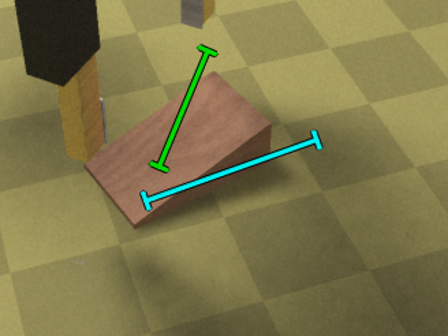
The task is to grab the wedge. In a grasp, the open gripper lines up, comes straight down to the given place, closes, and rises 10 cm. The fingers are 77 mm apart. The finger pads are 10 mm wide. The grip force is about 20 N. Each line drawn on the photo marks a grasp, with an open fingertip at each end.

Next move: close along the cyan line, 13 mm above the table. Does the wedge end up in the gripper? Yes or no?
No
